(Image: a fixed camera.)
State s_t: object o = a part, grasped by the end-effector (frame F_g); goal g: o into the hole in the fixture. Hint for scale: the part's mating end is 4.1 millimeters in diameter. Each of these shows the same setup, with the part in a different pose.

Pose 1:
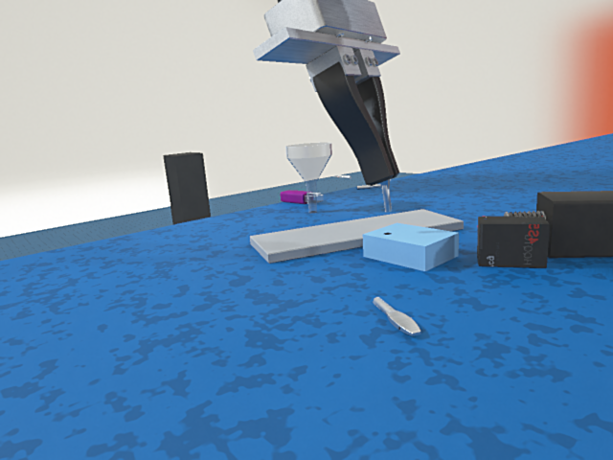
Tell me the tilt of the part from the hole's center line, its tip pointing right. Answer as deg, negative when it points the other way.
5.7

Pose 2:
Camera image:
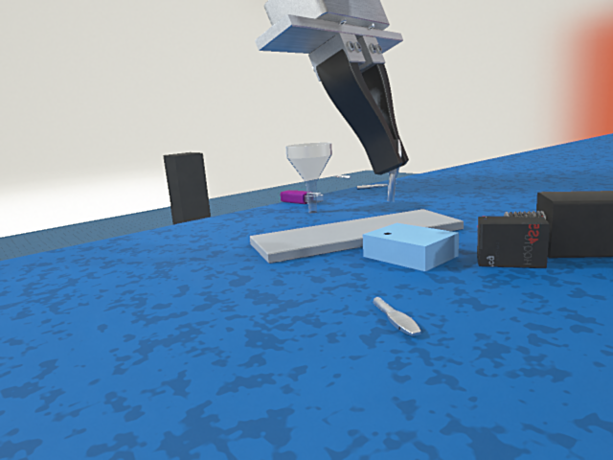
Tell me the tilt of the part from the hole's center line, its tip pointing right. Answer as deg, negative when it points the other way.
-6.4
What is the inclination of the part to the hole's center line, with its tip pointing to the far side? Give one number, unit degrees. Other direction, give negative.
-2.4

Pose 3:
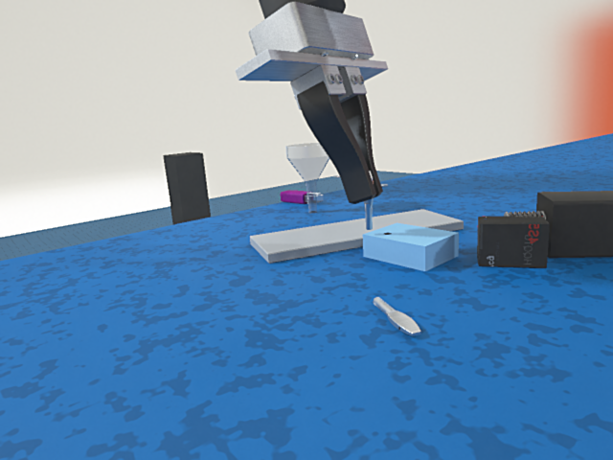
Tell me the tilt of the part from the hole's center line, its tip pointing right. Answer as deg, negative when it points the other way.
0.0

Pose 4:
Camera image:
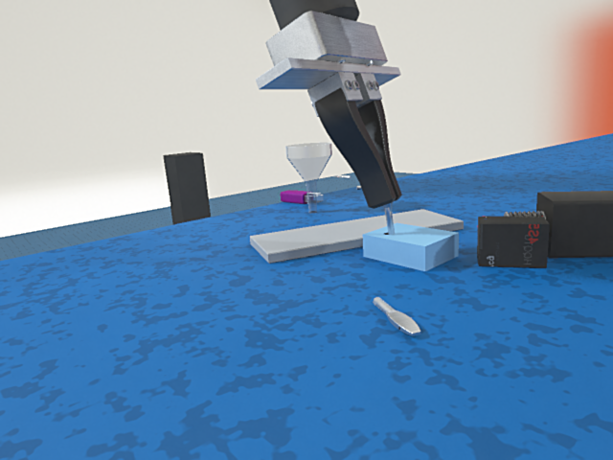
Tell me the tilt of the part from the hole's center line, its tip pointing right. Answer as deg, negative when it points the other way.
6.8

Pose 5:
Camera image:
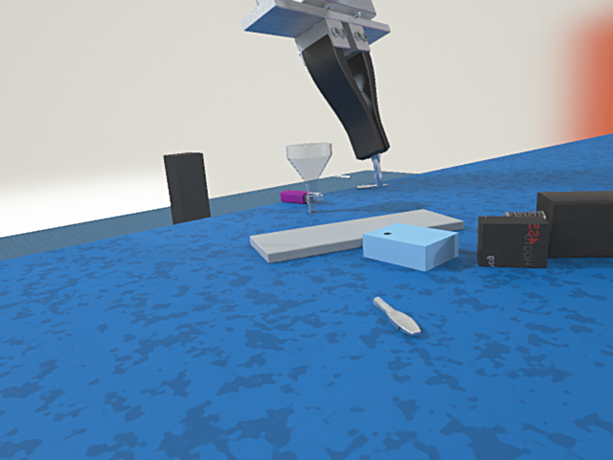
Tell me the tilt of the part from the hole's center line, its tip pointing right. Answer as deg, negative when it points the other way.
6.5

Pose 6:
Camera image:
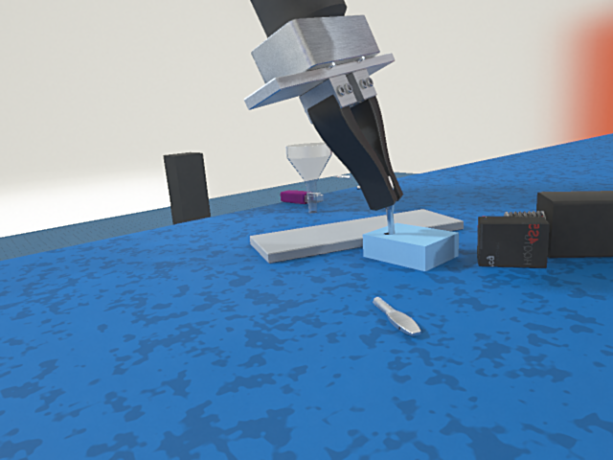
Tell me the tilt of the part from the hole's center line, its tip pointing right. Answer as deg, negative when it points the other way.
3.6
